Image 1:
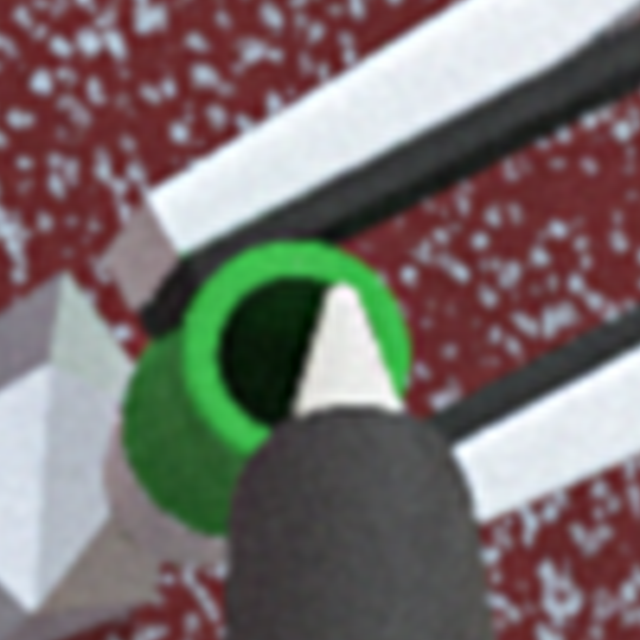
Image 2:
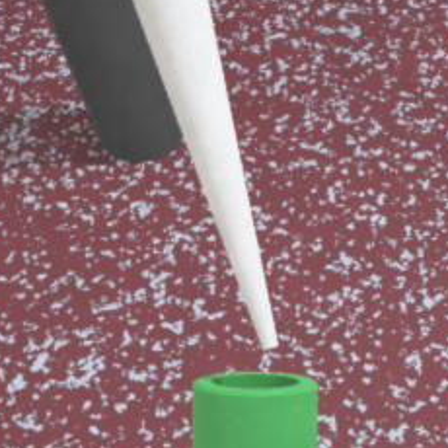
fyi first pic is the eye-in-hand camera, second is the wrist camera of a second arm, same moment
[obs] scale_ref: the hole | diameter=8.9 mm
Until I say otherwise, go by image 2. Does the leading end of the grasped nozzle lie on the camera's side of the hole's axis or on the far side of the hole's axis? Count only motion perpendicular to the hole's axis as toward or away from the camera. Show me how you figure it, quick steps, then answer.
Tip at [270, 347], hole at [255, 381]
Gap along the axis ≈ 3.8 mm
Pushed straight in, it lands at [270, 386]
Its miss has a component of 5.4 px towards the camera
Scale that way ≈ 1.67 px/mm
Offset = 5.4 / 1.67 = 3.2 mm
Answer: camera's side
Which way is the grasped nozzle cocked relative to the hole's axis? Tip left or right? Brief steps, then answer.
Tip at [270, 347]
30 mm back along its center line: [185, 51]
If it were straight, that would be at [273, 22]
The difference has a component of 89.3 px left
At about 10.59 px/mm, that's 89.3 / 10.59 = 8.4 mm
Its back end leans asin(8.4 / 30) = 16° that way, so its tip points right
Answer: right
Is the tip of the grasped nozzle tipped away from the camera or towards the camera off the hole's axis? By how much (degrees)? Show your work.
If it were straight, the grasped nozzle would be seen about 82° from end-on
It's seen about 94° from end-on
Its back end leans 94 - 82 = 12° away from the camera, so its tip points towards the camera
Answer: towards, 12 degrees
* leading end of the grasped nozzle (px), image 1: [342, 299]
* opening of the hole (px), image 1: [296, 355]
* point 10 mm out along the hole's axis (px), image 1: [309, 339]
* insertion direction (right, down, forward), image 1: [-0.10, 0.02, 1.00]
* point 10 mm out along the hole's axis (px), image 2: [256, 280]
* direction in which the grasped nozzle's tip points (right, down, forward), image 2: [0.27, 0.96, -0.02]
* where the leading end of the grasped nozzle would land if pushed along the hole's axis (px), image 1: [336, 305]
